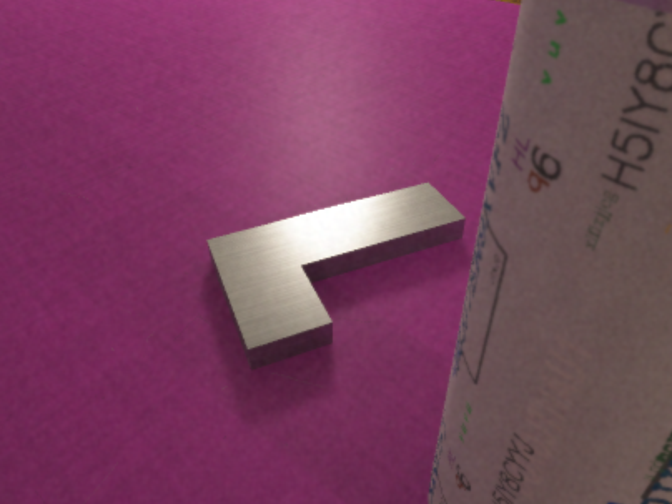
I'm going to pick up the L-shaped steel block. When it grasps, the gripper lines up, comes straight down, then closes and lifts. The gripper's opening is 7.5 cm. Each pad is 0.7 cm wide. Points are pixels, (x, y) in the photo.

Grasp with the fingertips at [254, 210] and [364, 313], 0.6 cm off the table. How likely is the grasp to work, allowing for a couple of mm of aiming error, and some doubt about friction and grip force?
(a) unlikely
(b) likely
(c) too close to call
b
